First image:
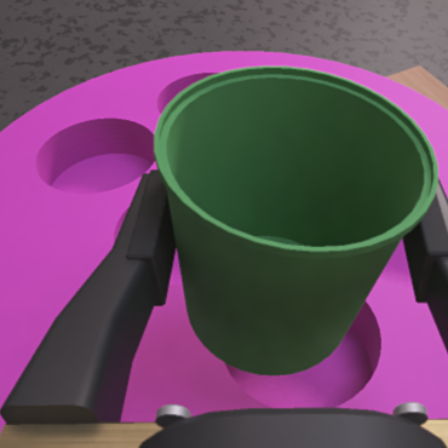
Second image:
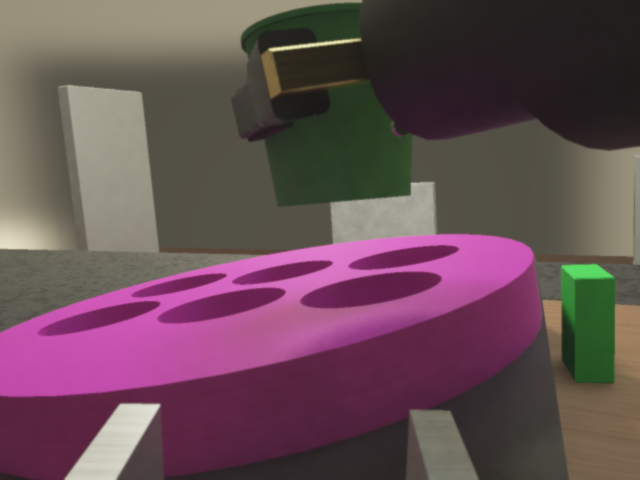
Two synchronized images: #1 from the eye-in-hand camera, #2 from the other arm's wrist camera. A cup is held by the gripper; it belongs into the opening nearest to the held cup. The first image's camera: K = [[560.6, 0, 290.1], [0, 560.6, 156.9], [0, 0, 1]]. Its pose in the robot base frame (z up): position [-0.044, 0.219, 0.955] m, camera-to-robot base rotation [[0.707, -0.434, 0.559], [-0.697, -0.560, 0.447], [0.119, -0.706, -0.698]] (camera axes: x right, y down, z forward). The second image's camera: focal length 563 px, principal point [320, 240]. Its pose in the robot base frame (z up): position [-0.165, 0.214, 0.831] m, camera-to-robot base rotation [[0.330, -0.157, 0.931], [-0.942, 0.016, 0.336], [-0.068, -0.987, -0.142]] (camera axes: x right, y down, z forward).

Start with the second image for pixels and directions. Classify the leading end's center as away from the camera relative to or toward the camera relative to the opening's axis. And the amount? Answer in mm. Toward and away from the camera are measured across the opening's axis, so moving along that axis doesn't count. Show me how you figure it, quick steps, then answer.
The second image: leading end at [343, 201], opening at [370, 288]
The first image: leading end at [269, 298], opening at [300, 333]
Let g be the gap along the axis, d the offset away from the second image's camera, and s the offset to the right in the second image
s ≈ -4.0 mm
In the second image it looks 31.5 mm out along the axis: 0.98 g + 0.2 d = 31.5
In the first image it looks 8.6 mm out along the axis: 0.54 g + 0.77 d - 0.33 s = 8.6
Solving: g = 35.3 mm, d = -15.3 mm
Answer: toward, 15.3 mm
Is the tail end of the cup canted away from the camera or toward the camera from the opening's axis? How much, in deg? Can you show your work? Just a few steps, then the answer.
Leading end at [343, 201]
50 mm back along its center line: [331, 56]
If it were straight, that would be at [318, 57]
The difference has a component of 1.3 px away from the camera
At about 0.62 px/mm, that's 1.3 / 0.62 = 2.1 mm
Its tail end leans asin(2.1 / 50) = 2° that way, so its leading end points toward the camera
Answer: away, 2°
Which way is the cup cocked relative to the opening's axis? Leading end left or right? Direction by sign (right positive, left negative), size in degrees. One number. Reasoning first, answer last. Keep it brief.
Leading end at [343, 201]
50 mm back along its center line: [331, 56]
If it were straight, that would be at [318, 57]
The difference has a component of 13.4 px right
At about 2.91 px/mm, that's 13.4 / 2.91 = 4.6 mm
Its tail end leans asin(4.6 / 50) = 5° that way, so its leading end points left
Answer: -5
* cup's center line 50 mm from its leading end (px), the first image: [294, 166]
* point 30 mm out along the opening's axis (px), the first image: [305, 277]
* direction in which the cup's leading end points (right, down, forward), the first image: [-0.14, 0.76, 0.64]
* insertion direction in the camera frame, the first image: [-0.04, 0.77, 0.64]
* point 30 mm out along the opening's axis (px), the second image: [356, 211]
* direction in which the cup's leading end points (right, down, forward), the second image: [0.08, 0.99, 0.07]
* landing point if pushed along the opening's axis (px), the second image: [360, 298]
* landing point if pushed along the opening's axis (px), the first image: [268, 364]
